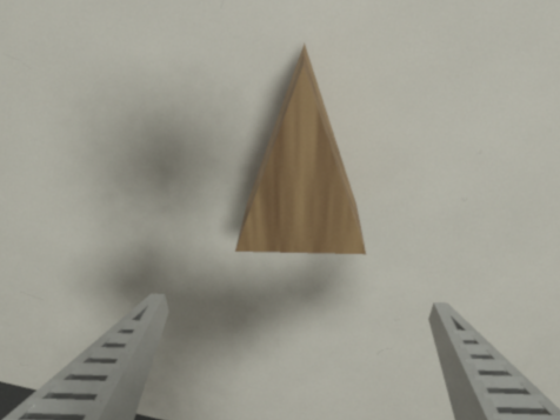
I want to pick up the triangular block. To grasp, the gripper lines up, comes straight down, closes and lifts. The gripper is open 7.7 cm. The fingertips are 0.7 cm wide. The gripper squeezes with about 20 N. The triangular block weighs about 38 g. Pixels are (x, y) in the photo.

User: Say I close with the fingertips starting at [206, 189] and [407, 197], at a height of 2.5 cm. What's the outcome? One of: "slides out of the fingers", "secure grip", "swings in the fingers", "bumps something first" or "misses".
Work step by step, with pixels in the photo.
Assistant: Way in: clear.
The fingers overlap it by 1.0 cm from their tips.
Width at the pads: 3.9 cm
Once gripped, the pads press on it about 20° from head-on.
Weight: about 38 g
Center of mass: [301, 178], 0.2 cm horizontally from the middle of where it's gripped
The pads can hold that.
Answer: secure grip
